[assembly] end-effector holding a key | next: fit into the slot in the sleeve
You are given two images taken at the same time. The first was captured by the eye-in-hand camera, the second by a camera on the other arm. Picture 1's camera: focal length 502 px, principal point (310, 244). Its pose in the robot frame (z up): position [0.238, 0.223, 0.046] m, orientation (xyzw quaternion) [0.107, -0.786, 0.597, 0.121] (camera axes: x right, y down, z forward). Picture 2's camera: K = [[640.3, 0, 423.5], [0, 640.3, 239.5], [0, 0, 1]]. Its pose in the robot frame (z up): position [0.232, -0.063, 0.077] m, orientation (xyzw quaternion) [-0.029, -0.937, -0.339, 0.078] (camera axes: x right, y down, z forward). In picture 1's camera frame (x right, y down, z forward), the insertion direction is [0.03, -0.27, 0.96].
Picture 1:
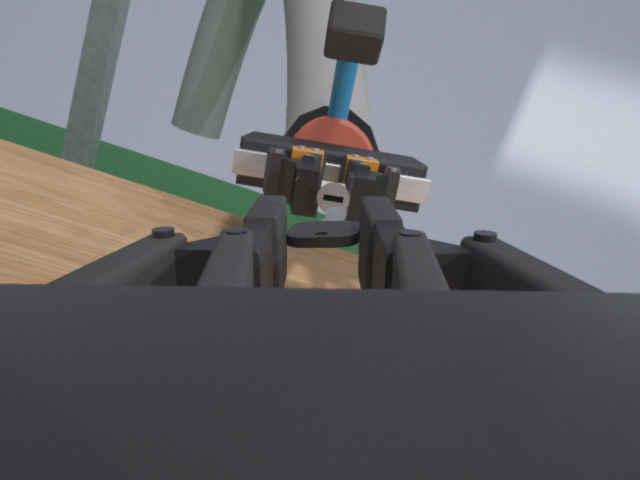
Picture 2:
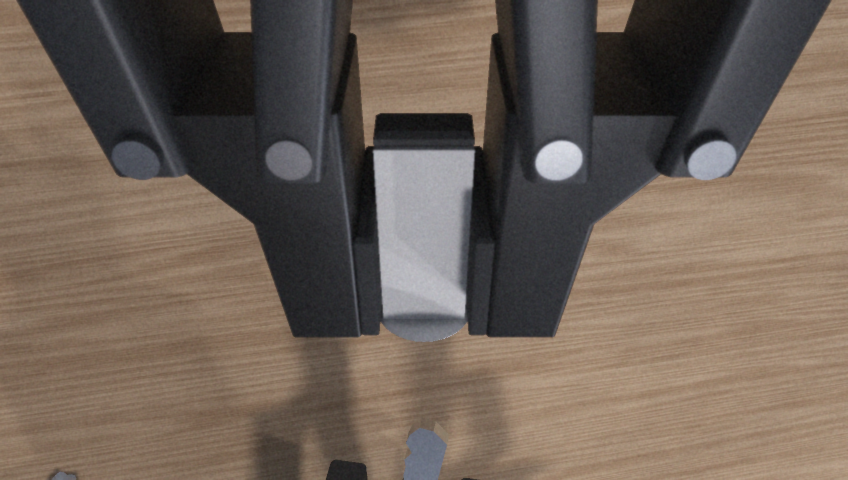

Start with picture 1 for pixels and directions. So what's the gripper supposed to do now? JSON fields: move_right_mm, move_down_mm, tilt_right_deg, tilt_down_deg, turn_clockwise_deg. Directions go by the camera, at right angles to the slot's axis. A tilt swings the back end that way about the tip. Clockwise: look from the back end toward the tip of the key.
{"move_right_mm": -0.9, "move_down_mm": 1.2, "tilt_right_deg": 7, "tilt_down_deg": 1, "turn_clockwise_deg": 12}
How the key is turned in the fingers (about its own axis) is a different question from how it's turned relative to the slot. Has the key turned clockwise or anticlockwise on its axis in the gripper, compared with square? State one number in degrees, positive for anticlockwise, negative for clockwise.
3.3
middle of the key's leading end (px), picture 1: (336, 209)
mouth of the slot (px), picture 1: (333, 198)
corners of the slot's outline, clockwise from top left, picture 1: (323, 193), (343, 197), (342, 203), (322, 200)
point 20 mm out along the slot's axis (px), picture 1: (334, 207)
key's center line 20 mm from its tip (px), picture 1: (330, 220)
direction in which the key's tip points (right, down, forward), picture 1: [0.15, -0.26, 0.95]
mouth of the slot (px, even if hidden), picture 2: (424, 304)
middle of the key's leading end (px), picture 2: (427, 424)
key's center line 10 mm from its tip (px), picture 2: (421, 454)
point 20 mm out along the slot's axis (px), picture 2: (424, 387)
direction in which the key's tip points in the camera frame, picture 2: [0.12, -0.75, -0.65]
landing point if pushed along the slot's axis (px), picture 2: (428, 311)
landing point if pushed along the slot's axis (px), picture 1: (335, 195)
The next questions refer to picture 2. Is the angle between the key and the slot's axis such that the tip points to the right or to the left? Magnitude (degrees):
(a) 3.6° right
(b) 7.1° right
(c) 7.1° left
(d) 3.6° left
b
